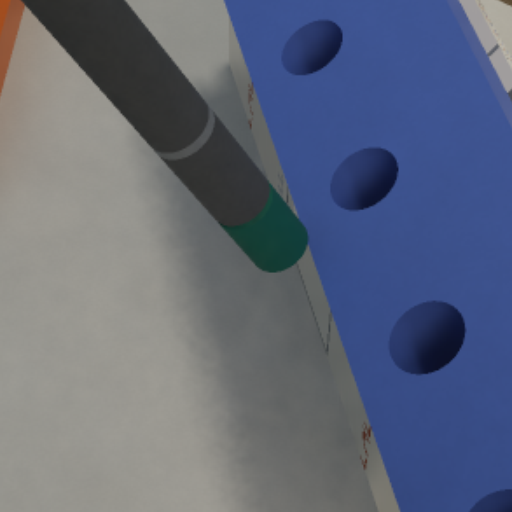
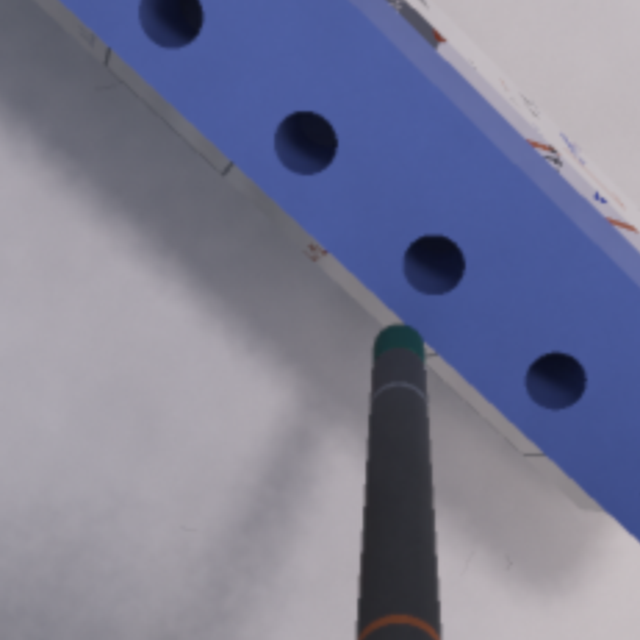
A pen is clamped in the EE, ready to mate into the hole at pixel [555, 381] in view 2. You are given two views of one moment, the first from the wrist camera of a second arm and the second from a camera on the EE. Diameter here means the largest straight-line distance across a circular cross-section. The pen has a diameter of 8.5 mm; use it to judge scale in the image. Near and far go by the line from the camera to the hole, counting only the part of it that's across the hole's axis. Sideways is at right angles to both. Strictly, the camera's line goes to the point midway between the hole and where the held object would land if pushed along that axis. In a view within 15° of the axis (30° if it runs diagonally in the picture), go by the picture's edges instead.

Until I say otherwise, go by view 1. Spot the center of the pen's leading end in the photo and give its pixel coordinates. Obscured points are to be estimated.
(282, 248)

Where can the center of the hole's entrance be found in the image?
(426, 337)

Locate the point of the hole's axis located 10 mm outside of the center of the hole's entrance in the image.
(393, 298)

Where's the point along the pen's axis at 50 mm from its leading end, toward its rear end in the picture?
(93, 23)

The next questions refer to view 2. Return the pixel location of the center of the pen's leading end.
(398, 346)

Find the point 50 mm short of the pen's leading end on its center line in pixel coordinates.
(398, 468)

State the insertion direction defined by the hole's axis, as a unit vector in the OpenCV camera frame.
[0.07, -0.33, 0.94]

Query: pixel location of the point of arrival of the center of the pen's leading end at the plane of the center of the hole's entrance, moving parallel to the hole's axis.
(399, 343)

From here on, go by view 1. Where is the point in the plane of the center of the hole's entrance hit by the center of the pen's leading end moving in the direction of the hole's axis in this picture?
(287, 254)

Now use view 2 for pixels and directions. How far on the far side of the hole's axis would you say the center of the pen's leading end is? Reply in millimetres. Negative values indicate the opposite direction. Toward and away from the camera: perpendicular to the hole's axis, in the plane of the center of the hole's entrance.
-5.7

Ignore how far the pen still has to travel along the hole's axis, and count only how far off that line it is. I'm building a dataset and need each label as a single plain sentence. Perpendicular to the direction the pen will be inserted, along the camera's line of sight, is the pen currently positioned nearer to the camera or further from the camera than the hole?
It is positioned nearer to the camera.

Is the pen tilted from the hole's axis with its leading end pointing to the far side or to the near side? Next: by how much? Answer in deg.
0°

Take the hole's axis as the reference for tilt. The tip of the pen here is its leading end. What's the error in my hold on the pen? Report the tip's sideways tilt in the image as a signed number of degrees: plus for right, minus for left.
-4°

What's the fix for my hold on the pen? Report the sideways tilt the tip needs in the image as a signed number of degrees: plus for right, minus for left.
4°
